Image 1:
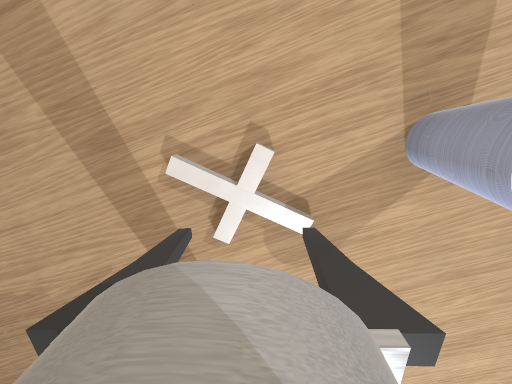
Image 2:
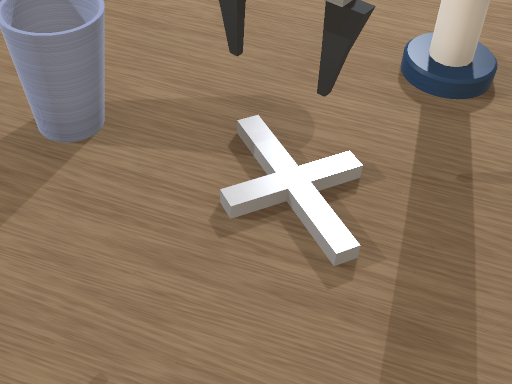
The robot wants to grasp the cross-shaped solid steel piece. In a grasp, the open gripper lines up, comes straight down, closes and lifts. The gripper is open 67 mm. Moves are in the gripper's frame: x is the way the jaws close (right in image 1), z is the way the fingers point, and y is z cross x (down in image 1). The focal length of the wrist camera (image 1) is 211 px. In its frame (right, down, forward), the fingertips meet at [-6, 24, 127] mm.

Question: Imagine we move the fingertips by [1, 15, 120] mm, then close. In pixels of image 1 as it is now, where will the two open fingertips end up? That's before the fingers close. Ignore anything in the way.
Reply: [226, 192] and [283, 192]

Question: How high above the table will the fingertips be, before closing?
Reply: -9 mm

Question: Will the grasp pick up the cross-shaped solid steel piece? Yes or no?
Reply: No

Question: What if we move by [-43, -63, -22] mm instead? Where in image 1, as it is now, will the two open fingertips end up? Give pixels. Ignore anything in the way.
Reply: [57, 126] and [214, 122]

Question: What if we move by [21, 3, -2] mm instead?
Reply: [225, 238] and [339, 237]
